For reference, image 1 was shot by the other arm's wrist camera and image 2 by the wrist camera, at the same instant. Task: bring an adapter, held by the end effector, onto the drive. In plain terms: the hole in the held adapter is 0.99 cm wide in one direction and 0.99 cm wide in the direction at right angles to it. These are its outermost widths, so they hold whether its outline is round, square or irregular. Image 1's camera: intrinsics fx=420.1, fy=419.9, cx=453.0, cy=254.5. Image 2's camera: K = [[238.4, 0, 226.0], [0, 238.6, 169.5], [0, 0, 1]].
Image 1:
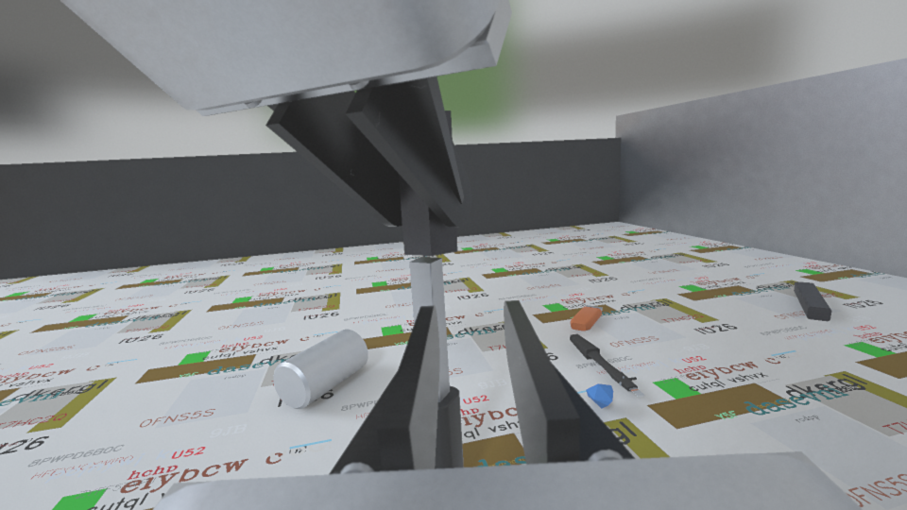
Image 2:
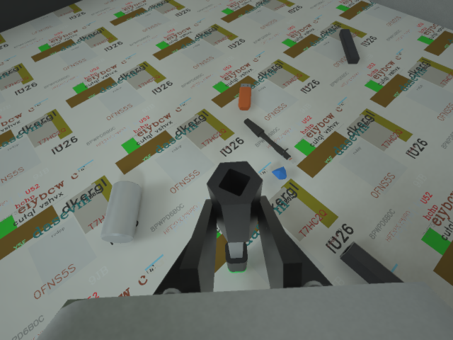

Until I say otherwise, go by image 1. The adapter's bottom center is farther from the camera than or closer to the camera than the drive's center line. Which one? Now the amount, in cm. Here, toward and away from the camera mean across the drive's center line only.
0.1 cm farther
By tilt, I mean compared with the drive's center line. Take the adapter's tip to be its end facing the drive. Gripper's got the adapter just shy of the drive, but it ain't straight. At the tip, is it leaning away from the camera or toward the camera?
Toward
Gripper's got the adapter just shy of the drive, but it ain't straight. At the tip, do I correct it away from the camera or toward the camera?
Away
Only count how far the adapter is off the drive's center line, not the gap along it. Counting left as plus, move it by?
2 mm
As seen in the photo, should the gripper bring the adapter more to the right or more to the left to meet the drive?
It should bring it more to the left.
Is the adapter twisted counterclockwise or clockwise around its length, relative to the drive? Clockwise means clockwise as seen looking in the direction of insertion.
clockwise
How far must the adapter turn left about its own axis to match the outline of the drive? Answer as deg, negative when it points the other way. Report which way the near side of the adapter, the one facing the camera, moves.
-30
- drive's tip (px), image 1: (425, 259)
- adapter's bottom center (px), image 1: (431, 250)
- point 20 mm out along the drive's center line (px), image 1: (422, 207)
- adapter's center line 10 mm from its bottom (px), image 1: (429, 224)
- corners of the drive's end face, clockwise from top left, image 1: (408, 262), (421, 256), (442, 257), (430, 263)
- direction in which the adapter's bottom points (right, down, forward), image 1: [0.05, 0.98, 0.18]
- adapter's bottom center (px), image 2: (237, 225)
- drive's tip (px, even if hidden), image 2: (234, 229)
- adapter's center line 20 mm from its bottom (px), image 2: (236, 211)
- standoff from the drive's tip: 0.3 cm
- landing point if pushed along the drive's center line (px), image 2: (237, 227)
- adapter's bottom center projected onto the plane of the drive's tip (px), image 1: (431, 259)
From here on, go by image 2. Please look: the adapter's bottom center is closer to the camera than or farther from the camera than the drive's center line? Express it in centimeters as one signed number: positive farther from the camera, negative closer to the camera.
0.2
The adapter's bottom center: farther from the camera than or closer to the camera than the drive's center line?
farther
